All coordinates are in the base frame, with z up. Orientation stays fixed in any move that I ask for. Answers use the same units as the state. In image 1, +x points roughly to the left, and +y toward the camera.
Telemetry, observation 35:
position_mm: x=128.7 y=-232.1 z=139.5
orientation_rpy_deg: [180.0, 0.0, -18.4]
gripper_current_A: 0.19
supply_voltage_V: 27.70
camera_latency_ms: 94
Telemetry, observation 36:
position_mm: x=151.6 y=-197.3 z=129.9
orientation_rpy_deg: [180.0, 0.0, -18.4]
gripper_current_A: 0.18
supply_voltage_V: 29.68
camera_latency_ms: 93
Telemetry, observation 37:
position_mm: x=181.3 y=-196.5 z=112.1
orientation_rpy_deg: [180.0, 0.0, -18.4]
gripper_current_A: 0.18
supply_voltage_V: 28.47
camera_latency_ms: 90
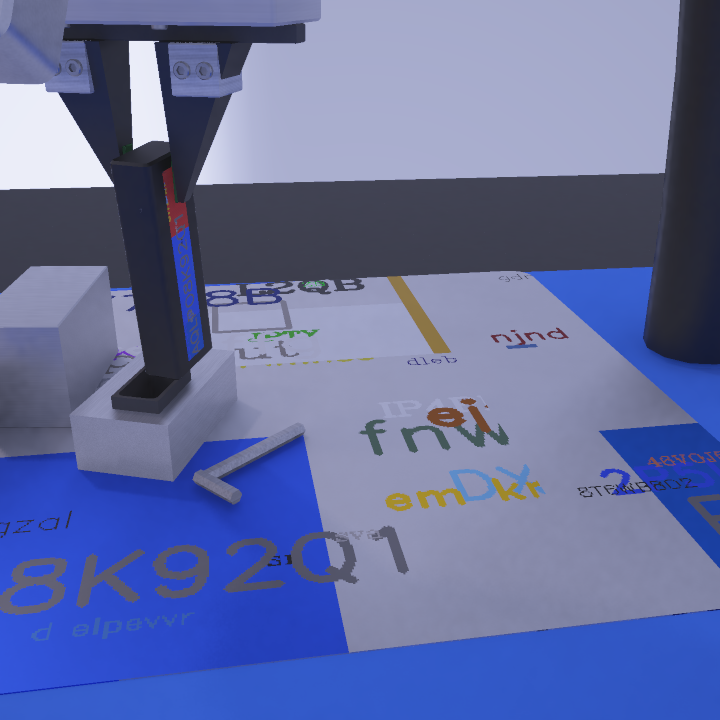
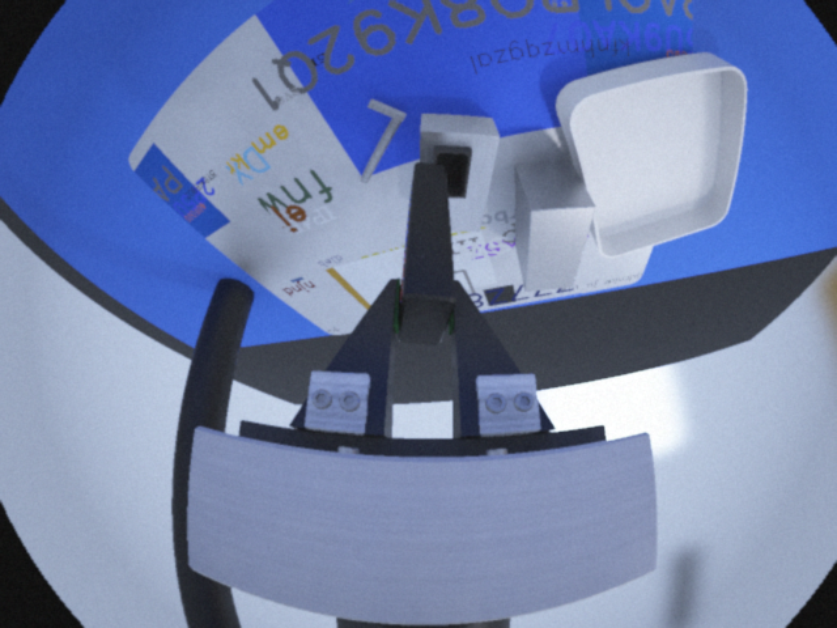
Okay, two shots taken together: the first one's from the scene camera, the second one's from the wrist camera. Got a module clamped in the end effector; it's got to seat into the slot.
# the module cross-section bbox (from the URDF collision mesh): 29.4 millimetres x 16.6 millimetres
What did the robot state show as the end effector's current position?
x=181.3 y=-196.5 z=112.1
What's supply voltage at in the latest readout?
28.47 V
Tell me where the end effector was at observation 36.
x=151.6 y=-197.3 z=129.9
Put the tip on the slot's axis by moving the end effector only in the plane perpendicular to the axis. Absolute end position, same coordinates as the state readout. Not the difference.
x=194.3 y=-200.2 z=112.1
